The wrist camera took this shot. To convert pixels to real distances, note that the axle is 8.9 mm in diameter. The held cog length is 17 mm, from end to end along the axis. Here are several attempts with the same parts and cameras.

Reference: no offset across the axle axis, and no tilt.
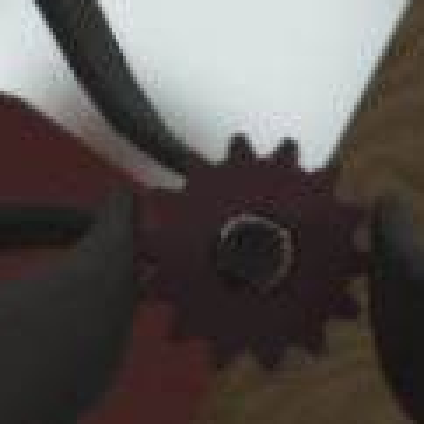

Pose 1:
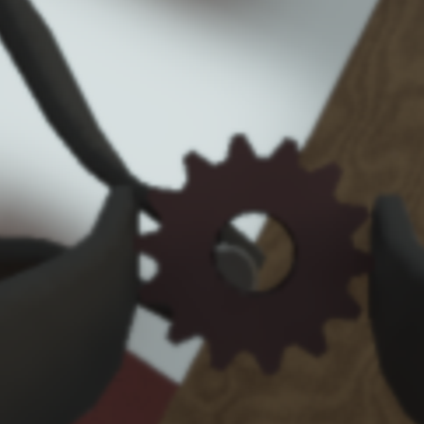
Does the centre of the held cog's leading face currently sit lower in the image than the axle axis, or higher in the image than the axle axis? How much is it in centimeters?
0.2 cm higher

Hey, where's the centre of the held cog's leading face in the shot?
(254, 252)

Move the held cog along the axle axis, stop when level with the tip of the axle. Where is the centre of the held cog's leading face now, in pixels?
(246, 261)

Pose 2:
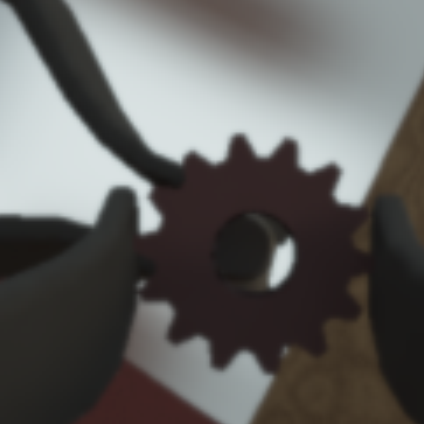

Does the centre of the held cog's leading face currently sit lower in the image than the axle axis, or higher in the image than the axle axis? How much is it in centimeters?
0.1 cm lower

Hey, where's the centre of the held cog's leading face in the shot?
(254, 252)

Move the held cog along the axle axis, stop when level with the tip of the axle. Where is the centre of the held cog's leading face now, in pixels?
(254, 256)

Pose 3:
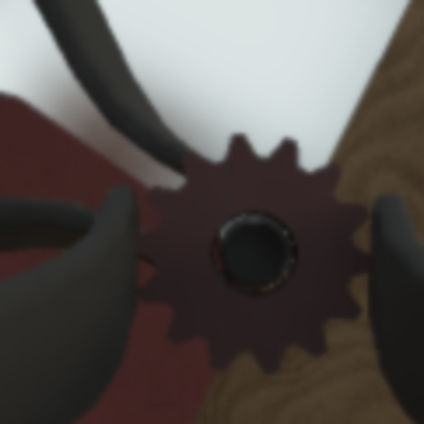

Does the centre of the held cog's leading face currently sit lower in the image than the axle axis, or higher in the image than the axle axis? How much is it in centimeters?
0.0 cm

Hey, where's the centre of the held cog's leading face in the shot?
(254, 253)

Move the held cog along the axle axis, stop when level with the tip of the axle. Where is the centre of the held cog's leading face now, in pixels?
(254, 253)

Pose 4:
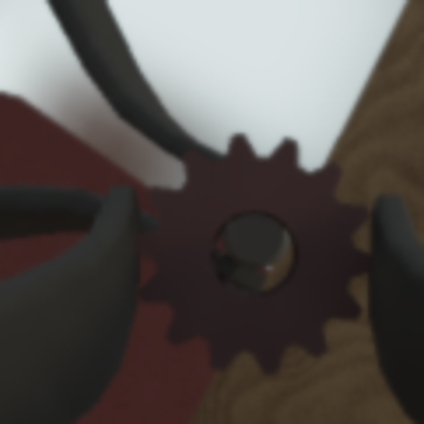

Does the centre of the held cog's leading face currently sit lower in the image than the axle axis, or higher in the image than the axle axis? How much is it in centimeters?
0.2 cm lower

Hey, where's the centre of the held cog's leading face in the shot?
(254, 252)

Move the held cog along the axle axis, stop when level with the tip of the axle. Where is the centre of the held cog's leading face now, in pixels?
(254, 252)

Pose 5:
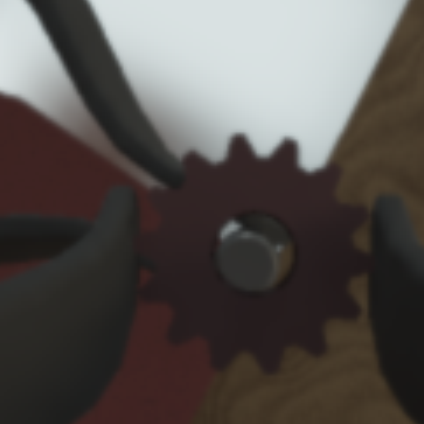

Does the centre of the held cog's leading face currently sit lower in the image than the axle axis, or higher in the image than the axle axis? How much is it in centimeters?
0.2 cm higher

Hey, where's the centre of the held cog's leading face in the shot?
(254, 252)

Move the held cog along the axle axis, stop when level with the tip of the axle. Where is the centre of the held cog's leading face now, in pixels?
(254, 251)

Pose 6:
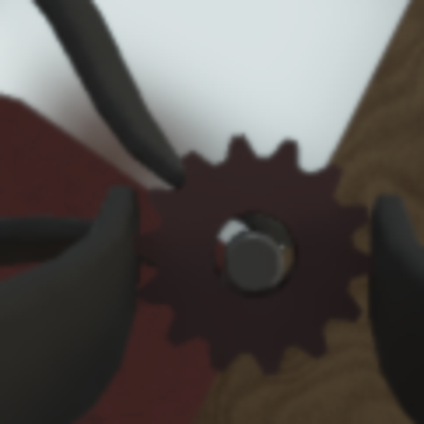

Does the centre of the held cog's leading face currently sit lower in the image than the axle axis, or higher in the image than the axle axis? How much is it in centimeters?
0.2 cm higher

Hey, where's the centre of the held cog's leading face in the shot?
(254, 251)

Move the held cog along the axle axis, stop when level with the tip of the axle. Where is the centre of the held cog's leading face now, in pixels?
(254, 250)

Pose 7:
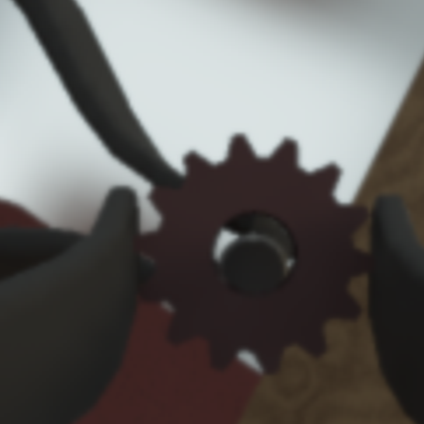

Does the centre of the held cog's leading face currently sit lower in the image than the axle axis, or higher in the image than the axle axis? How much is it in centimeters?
0.2 cm higher

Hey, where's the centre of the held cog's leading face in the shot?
(254, 252)

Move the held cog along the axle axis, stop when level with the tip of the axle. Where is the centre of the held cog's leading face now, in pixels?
(254, 254)
